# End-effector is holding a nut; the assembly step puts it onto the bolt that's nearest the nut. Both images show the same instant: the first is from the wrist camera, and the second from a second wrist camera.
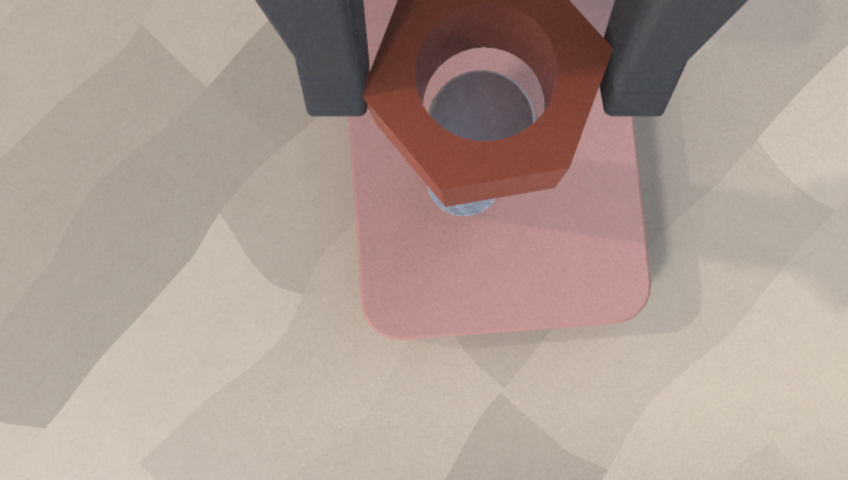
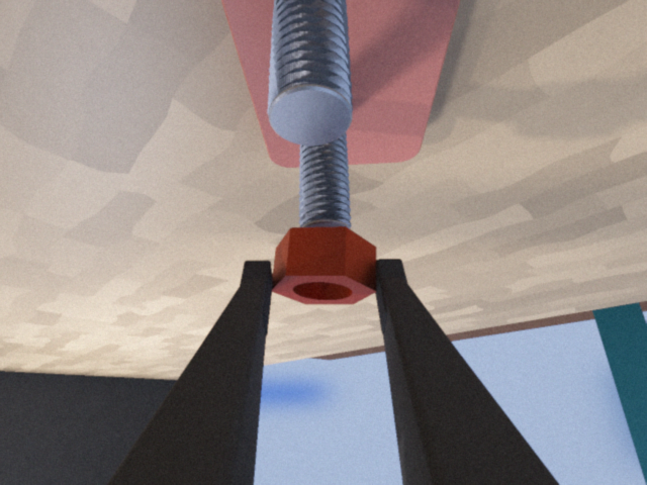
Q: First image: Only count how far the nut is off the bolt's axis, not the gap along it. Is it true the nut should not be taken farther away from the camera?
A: Yes
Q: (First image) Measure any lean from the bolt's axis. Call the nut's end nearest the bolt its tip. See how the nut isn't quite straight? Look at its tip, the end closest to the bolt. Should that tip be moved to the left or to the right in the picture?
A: Left
